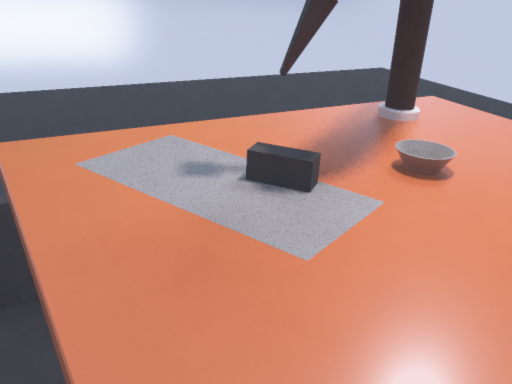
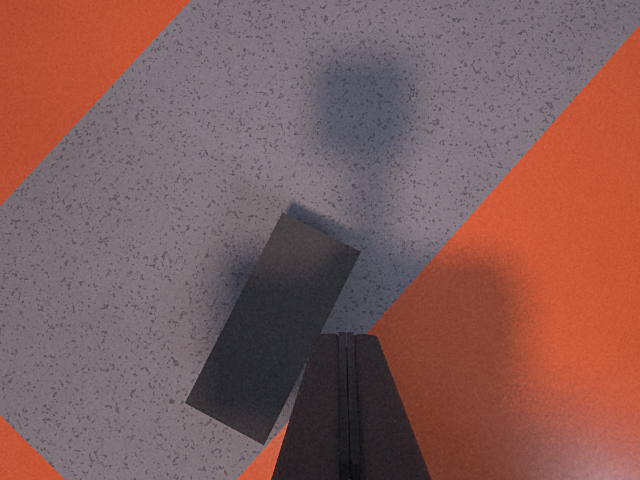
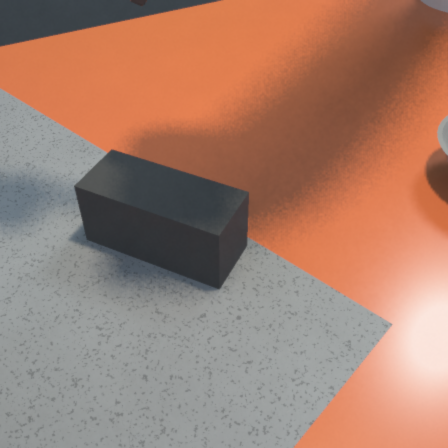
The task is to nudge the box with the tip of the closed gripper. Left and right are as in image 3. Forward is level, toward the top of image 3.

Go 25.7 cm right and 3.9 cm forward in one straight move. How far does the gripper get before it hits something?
All the way
